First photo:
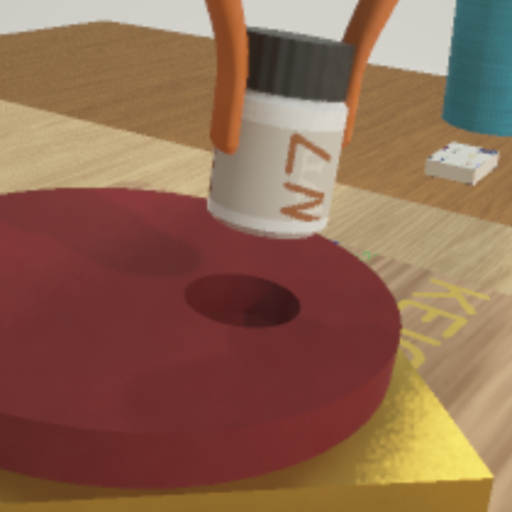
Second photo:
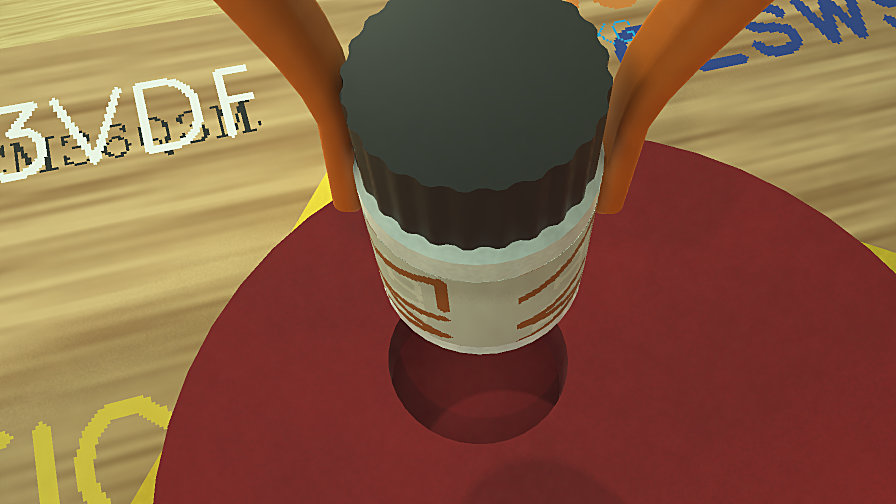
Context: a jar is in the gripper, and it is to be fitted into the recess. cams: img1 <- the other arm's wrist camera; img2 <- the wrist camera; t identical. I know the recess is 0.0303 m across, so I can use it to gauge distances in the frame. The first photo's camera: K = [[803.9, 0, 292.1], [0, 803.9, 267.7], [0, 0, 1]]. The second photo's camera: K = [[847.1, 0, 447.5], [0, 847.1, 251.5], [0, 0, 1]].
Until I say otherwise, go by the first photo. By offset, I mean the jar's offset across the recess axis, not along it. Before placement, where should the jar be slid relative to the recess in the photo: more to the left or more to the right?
It should be slid more to the left.
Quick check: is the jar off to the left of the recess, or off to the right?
It's off to the right.
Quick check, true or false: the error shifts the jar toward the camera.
True
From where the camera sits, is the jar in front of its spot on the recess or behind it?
in front
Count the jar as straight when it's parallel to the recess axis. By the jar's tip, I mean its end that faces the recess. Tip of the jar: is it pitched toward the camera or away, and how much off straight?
Toward, 5°
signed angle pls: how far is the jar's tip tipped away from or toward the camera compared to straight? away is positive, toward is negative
-5°
